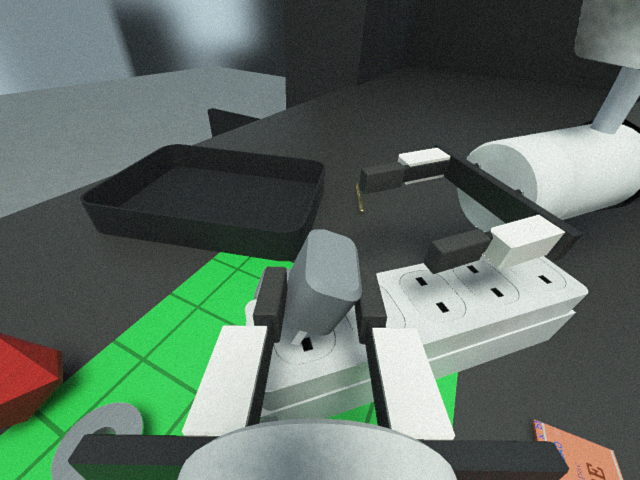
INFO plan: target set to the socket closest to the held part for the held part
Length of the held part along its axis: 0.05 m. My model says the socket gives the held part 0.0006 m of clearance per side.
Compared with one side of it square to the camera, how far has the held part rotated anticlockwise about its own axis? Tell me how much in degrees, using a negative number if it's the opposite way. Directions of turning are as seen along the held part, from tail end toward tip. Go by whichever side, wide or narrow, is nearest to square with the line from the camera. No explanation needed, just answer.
23
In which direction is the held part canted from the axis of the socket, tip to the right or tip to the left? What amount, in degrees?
19 degrees left
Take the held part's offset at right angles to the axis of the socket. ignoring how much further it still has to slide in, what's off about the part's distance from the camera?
it's too close
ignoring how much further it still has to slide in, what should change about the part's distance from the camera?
make it farther
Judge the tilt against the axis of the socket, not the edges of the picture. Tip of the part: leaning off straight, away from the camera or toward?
Away
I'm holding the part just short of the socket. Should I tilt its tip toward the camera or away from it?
Toward the camera.
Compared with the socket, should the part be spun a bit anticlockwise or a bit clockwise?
anticlockwise
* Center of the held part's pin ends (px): (296, 319)
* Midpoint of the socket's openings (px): (301, 326)
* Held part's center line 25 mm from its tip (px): (314, 292)
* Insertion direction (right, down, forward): [-0.05, 0.78, 0.62]
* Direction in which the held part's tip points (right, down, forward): [-0.38, 0.69, 0.61]
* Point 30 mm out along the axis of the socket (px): (301, 290)
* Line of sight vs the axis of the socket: 34 degrees
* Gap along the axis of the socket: 9 mm
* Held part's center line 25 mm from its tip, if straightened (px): (296, 287)
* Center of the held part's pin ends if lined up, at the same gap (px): (301, 317)
